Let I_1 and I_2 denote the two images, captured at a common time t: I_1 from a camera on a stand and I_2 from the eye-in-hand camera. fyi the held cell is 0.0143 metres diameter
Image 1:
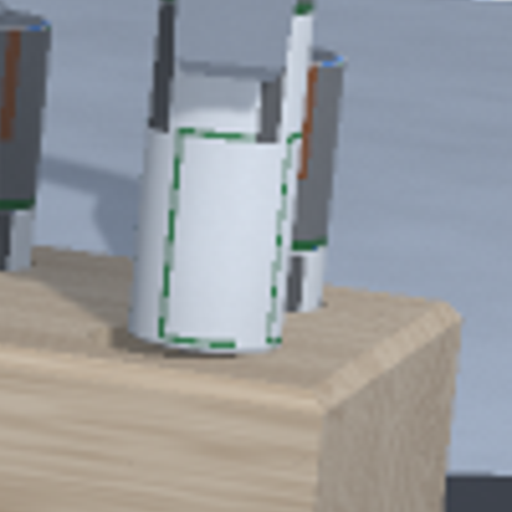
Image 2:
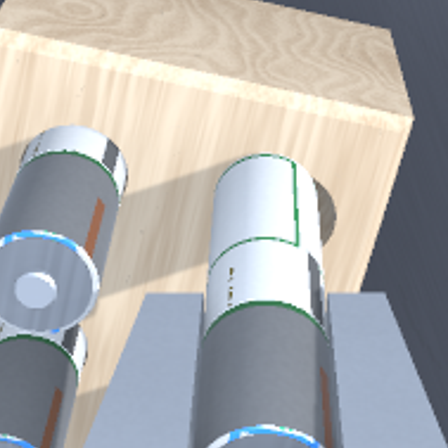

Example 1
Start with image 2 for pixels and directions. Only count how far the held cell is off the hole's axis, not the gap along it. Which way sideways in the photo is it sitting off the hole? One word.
left
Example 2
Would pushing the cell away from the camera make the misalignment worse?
No
